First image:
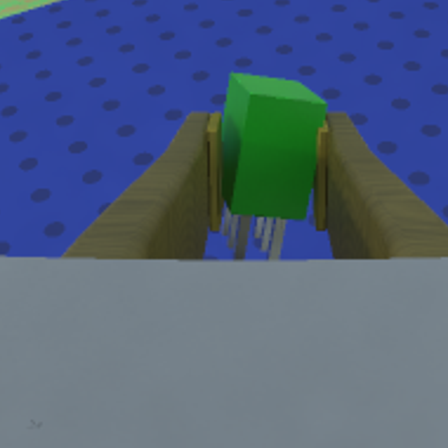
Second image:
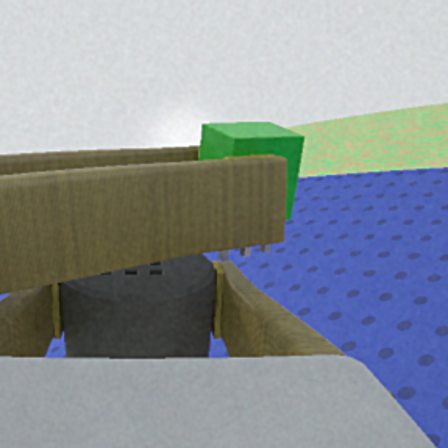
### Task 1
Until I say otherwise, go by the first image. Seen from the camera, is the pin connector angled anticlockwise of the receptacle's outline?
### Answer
Yes
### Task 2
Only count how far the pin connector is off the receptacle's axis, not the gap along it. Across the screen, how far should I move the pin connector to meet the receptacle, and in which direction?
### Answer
10.1 mm to the left
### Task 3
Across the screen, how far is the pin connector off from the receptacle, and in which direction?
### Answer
10.1 mm to the right
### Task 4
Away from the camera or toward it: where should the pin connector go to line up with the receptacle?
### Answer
Toward it
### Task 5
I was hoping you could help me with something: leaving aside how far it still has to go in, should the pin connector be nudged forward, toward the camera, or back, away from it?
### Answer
forward
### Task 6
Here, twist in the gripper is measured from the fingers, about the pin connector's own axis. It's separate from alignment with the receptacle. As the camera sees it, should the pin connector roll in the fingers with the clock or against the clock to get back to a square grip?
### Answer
with the clock
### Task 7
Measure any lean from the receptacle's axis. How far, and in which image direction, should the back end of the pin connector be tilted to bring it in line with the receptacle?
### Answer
7° to the left
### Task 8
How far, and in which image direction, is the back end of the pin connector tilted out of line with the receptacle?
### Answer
7° to the right
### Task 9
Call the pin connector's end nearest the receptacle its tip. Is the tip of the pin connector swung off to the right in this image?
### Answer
No.
